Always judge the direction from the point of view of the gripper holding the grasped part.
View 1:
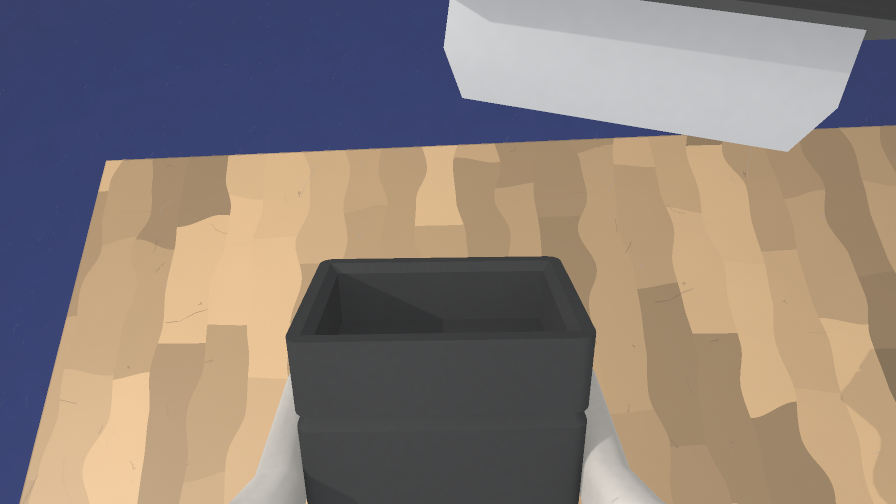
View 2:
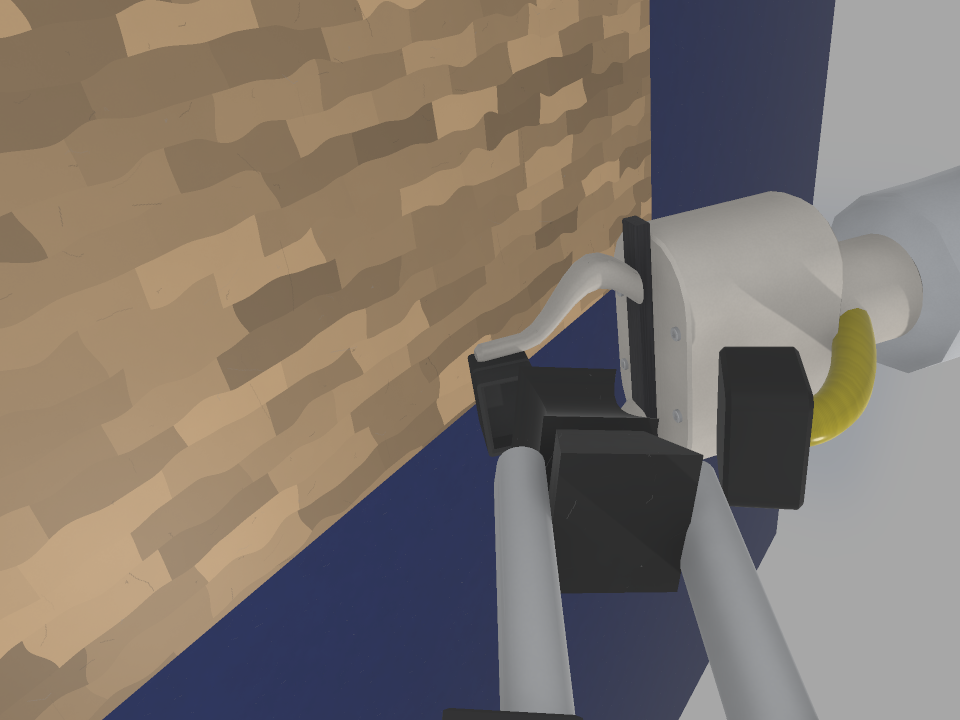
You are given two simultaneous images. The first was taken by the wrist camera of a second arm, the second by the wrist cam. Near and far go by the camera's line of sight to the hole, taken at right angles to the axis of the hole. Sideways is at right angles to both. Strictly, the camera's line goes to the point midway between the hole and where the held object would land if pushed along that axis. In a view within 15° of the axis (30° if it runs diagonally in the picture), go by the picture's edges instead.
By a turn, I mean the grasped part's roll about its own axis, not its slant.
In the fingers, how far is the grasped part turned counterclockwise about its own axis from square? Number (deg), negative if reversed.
+1
